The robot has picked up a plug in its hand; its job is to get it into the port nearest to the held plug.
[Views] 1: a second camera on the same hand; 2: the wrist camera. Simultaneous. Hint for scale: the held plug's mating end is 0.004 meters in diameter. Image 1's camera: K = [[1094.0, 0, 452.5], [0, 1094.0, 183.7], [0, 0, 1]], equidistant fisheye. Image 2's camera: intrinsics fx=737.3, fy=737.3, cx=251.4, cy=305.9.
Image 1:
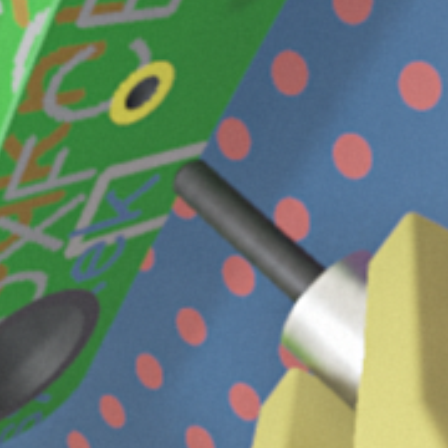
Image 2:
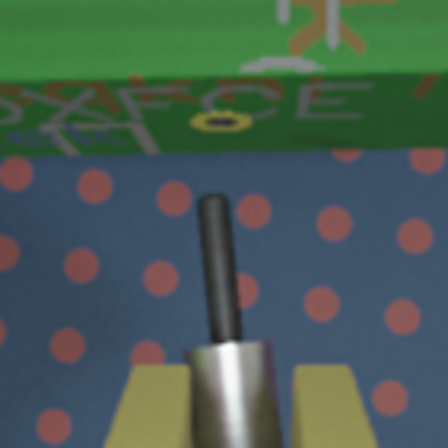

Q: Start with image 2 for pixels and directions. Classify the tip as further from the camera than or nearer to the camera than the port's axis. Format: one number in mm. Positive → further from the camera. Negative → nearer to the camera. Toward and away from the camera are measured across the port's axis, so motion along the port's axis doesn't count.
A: -2

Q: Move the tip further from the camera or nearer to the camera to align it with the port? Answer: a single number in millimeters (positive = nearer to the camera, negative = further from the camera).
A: -2

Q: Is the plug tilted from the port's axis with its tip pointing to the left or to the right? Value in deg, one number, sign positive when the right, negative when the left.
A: -5

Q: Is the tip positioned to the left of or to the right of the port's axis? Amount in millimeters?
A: 1 mm left
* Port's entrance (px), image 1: (142, 92)
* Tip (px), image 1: (185, 172)
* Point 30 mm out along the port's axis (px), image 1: (358, 317)
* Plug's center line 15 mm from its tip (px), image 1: (301, 278)
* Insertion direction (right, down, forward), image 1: [-0.71, -0.67, 0.24]
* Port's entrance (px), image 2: (221, 122)
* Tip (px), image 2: (212, 196)
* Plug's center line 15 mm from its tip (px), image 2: (225, 320)
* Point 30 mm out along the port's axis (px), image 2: (224, 365)
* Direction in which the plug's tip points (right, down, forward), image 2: [-0.10, -0.99, 0.04]
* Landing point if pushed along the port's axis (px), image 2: (211, 117)
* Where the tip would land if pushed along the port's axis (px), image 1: (122, 104)
